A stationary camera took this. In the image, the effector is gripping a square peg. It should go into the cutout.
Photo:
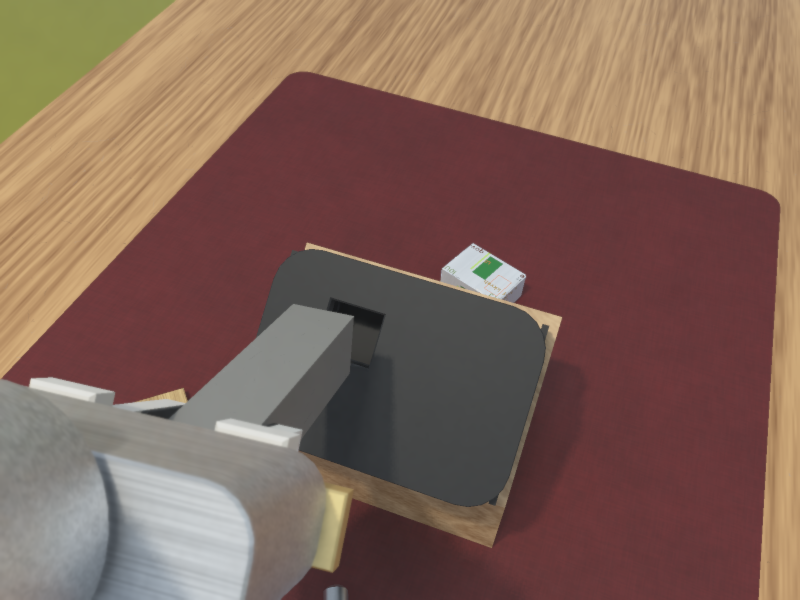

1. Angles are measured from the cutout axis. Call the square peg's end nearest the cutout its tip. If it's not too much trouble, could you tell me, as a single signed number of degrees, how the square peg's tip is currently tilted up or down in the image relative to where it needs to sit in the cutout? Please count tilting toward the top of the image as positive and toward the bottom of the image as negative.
+24°
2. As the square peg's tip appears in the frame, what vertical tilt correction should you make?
Tip tilted down
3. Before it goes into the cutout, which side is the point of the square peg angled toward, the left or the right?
It's angled toward the right.
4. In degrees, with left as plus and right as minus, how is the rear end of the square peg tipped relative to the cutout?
+6°
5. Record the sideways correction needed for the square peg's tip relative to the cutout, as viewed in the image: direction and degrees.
Left, 6°
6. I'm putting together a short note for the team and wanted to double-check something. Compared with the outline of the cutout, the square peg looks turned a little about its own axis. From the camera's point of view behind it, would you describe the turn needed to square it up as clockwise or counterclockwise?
Clockwise
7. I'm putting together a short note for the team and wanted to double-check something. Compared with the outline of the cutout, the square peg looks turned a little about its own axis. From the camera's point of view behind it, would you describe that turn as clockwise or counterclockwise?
Counterclockwise
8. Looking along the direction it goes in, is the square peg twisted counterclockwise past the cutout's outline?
Yes.
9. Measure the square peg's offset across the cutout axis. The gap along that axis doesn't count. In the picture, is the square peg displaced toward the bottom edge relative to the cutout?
Yes
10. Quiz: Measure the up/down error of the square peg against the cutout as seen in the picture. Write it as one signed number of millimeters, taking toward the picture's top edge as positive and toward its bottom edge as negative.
-2.0 mm
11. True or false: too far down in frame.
True
